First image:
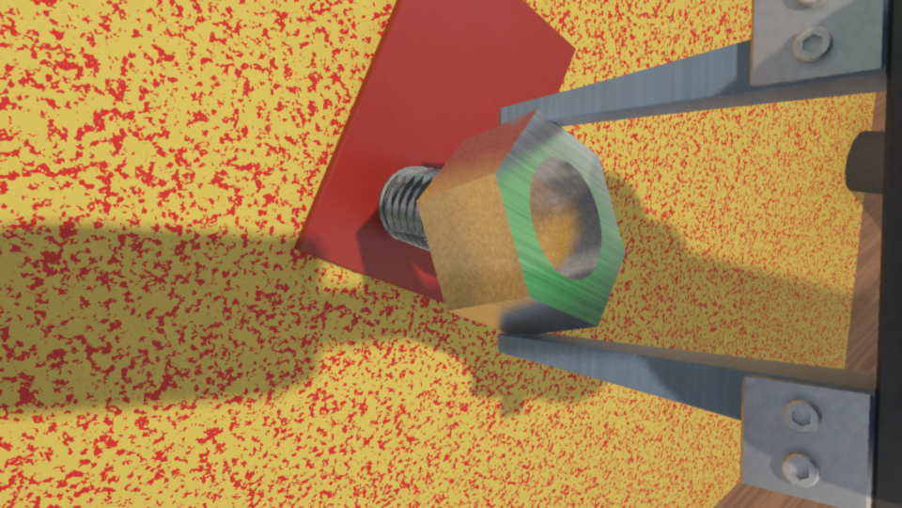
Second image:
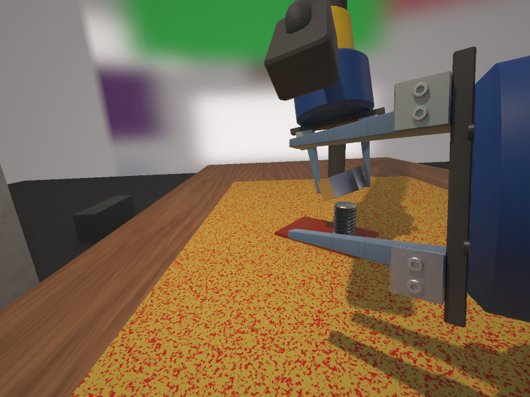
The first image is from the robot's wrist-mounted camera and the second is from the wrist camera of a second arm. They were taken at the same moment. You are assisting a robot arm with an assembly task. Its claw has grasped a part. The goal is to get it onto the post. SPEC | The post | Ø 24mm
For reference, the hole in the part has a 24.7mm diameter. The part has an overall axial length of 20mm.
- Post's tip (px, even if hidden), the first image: [496, 226]
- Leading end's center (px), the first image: [489, 239]
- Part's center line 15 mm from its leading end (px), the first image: [545, 224]
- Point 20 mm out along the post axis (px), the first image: [552, 241]
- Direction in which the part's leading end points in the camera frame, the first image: [-0.71, 0.19, 0.68]
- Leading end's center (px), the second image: [345, 193]
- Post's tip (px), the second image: [345, 204]
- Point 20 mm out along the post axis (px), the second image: [346, 186]
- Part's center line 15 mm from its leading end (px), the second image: [340, 179]
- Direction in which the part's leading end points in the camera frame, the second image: [0.34, 0.94, -0.03]
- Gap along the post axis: 15.8 mm
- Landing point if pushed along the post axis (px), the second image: [344, 208]
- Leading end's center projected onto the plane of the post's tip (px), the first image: [447, 226]
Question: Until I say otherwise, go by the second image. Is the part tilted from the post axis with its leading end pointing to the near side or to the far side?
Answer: Near side
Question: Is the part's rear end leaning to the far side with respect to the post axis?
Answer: Yes
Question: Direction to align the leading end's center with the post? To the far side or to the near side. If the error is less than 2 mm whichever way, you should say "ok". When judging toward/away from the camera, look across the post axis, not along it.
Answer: Far side
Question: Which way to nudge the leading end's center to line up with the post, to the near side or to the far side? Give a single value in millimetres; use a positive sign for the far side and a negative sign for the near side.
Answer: 15.7
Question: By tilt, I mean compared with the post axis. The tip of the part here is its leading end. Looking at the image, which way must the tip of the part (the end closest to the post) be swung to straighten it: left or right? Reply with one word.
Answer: left
